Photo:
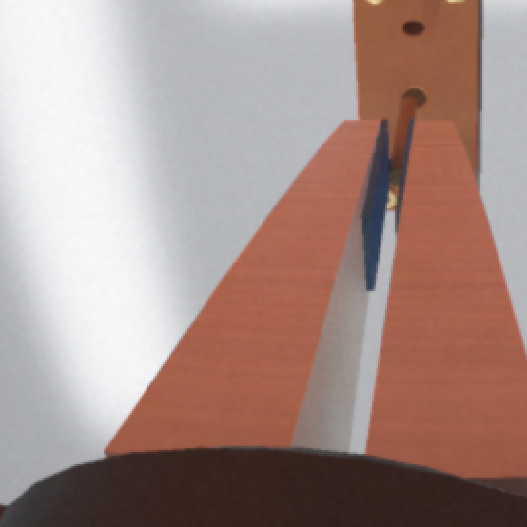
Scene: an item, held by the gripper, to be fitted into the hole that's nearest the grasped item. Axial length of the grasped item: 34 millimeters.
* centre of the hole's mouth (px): (414, 98)
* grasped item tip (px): (408, 104)
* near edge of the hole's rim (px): (415, 88)
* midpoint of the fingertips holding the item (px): (399, 151)
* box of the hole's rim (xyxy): [403, 88, 425, 108]
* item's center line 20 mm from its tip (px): (402, 145)
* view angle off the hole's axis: 26 deg
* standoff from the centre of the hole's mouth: 2.3 mm
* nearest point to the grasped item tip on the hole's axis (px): (414, 102)
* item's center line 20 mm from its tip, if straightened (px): (403, 145)
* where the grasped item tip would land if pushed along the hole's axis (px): (408, 100)
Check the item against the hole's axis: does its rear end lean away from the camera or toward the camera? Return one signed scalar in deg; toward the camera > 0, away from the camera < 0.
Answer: 0
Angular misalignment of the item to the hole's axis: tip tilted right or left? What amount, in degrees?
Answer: 1 deg right
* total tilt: 1 deg
